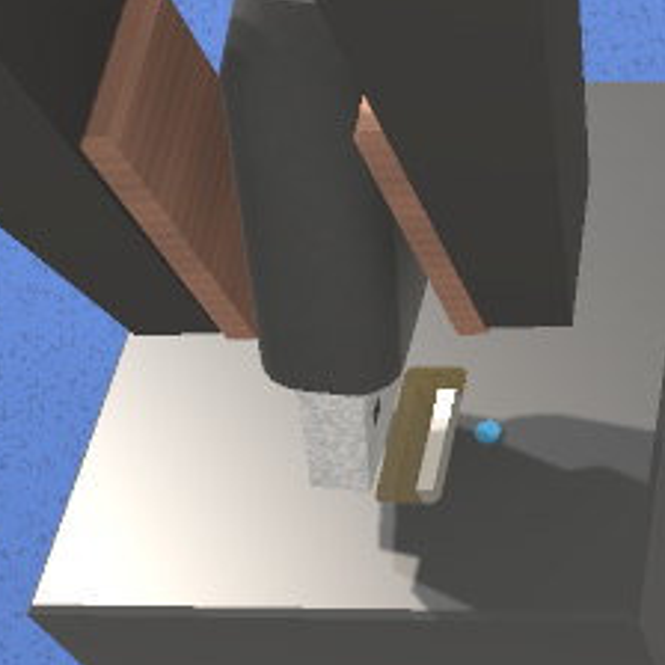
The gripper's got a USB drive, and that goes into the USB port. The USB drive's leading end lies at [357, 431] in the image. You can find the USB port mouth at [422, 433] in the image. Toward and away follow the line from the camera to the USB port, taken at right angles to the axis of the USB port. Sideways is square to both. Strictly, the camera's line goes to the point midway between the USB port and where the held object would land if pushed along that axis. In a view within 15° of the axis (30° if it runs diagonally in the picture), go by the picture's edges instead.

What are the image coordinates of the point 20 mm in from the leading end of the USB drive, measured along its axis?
[340, 241]

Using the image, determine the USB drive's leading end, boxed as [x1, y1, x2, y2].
[308, 371, 402, 494]

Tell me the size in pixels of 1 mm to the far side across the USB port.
10.1

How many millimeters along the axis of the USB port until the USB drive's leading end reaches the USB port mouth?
4.2 mm

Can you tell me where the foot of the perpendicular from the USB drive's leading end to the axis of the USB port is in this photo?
[407, 405]

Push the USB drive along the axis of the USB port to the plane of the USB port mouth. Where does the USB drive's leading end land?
[373, 458]

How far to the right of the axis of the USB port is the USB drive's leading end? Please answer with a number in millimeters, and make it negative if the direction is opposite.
-4.2

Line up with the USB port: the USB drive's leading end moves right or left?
right

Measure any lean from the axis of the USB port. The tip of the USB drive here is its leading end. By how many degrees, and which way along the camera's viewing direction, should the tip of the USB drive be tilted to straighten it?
2° away from the camera

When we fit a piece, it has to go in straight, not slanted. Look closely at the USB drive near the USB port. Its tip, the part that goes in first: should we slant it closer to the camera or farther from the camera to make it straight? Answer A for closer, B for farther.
B

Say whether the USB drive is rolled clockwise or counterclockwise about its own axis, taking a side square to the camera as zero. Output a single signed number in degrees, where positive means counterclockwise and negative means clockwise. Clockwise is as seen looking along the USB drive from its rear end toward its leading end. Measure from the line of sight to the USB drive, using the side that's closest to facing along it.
-16

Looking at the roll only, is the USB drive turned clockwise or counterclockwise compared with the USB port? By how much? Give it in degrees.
2 deg counterclockwise

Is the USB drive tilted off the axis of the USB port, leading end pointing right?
no

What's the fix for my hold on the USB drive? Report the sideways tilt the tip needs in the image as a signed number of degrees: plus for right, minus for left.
16°
